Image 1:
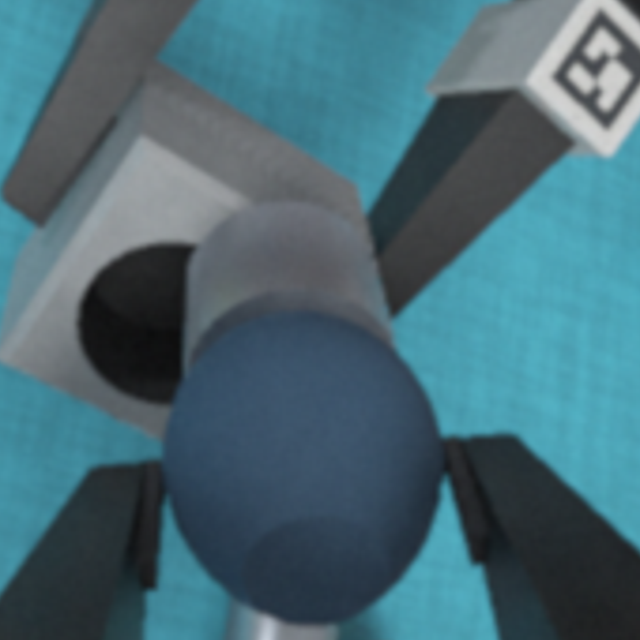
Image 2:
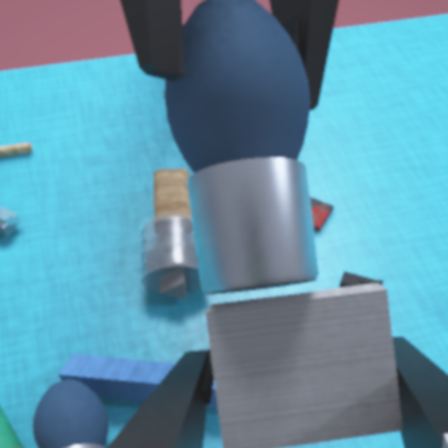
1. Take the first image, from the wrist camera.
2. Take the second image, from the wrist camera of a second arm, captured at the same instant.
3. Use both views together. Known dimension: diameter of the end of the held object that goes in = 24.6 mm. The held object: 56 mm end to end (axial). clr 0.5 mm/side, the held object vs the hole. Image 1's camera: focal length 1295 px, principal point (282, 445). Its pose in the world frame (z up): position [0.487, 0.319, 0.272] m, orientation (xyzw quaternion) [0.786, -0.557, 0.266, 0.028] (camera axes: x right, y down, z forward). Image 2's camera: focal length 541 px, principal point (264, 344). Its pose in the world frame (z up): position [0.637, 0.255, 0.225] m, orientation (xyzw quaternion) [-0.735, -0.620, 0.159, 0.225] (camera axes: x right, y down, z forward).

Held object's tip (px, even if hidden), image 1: (281, 284)
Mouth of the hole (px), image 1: (173, 327)
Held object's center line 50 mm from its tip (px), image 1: (311, 535)
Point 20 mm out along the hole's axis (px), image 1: (171, 413)
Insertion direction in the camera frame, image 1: [-0.06, -0.59, 0.80]
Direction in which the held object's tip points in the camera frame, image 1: [-0.06, -0.59, 0.80]
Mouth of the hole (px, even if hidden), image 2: (289, 296)
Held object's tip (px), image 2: (260, 287)
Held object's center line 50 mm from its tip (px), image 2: (230, 41)
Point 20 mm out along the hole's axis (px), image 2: (279, 210)
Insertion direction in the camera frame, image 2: [0.12, 0.99, 0.06]
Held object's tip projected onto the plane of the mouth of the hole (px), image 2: (262, 298)
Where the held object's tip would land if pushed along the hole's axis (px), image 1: (280, 275)
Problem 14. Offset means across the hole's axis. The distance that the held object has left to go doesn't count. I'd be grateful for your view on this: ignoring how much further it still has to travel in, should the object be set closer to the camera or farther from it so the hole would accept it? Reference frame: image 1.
farther
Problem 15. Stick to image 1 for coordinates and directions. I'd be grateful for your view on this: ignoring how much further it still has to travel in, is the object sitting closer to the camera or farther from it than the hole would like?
closer
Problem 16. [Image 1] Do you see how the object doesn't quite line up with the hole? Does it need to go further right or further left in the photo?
It needs to go further left.
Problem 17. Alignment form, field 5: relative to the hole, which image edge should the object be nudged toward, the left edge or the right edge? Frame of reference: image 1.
Left edge
